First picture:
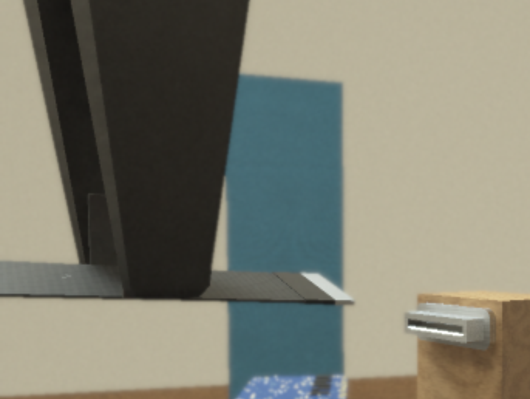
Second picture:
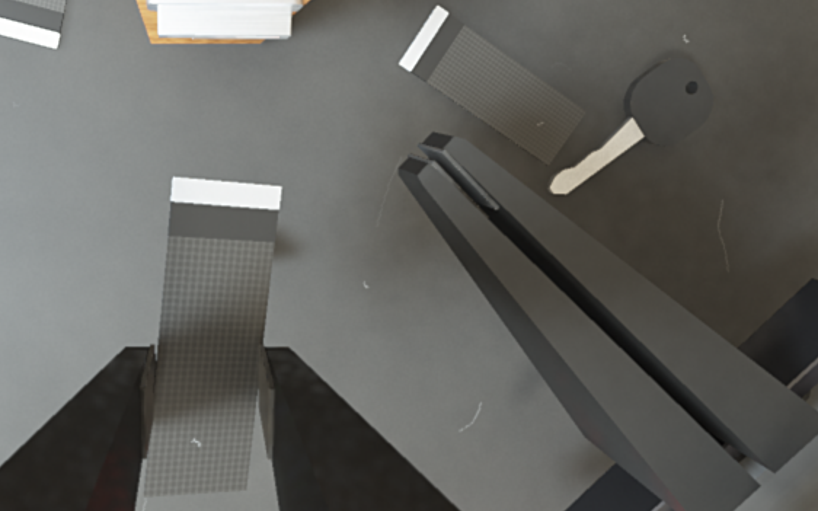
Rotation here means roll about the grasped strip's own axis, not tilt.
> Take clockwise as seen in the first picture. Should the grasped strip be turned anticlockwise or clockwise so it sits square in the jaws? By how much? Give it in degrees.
17° anticlockwise
